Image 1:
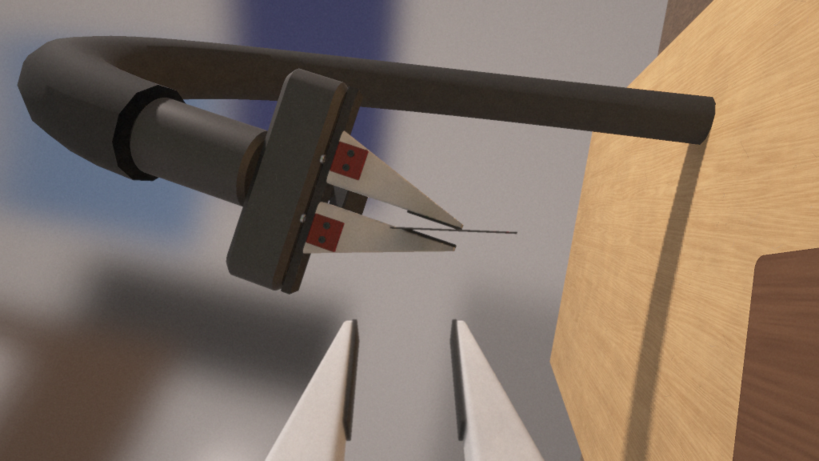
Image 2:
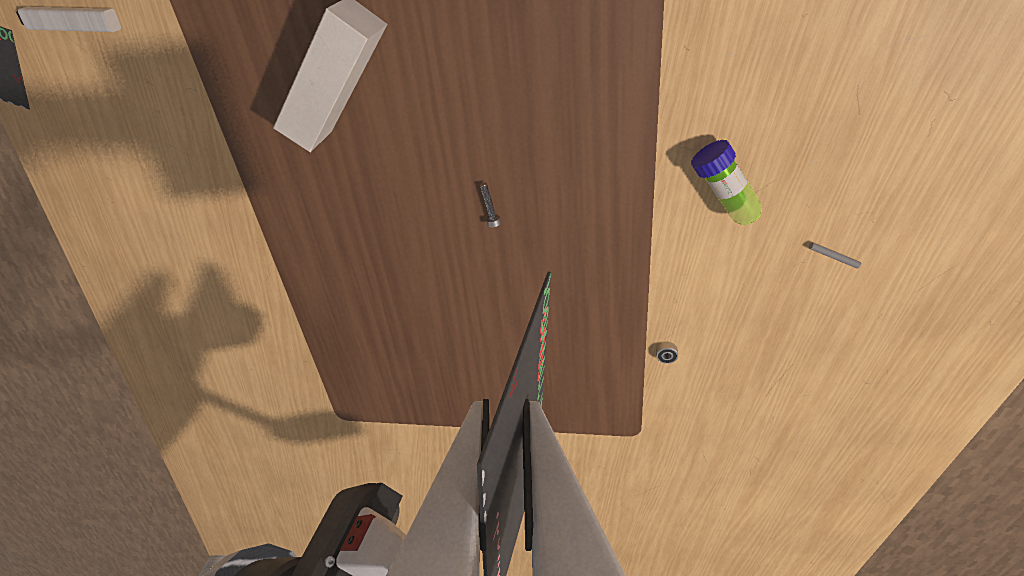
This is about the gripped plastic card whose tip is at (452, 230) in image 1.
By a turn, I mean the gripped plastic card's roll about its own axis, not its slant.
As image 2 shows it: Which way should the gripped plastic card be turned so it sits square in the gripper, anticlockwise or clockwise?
anticlockwise
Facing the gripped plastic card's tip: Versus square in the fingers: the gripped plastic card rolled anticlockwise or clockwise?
anticlockwise
